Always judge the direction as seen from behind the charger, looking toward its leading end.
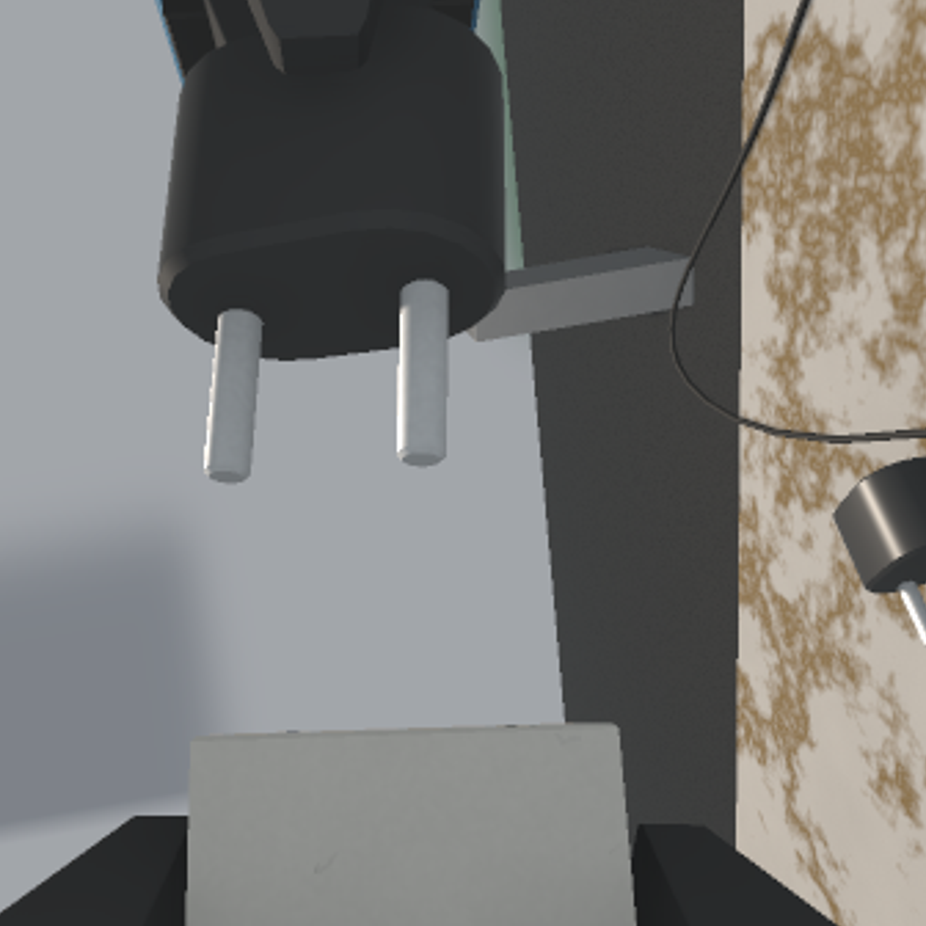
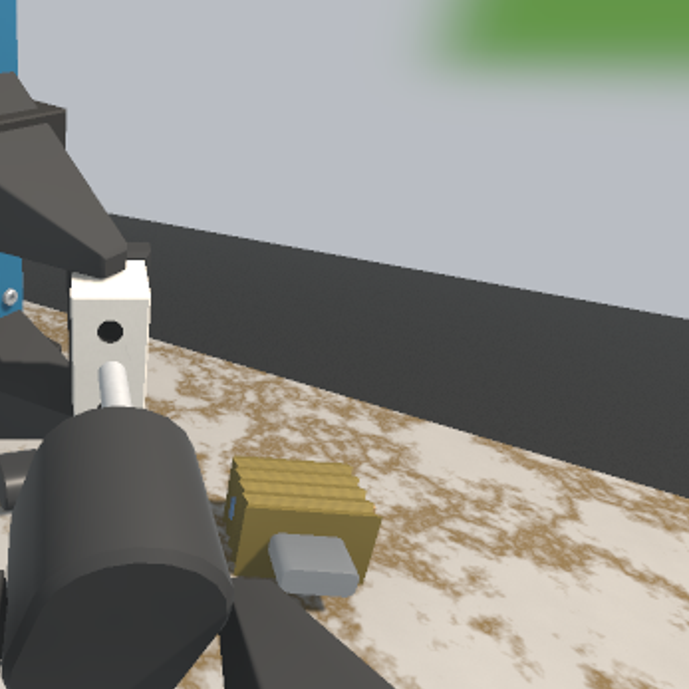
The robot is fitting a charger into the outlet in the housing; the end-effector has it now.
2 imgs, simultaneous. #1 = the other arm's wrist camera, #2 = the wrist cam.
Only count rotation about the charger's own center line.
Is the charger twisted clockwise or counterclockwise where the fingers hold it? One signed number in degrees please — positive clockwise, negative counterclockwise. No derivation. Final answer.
+19
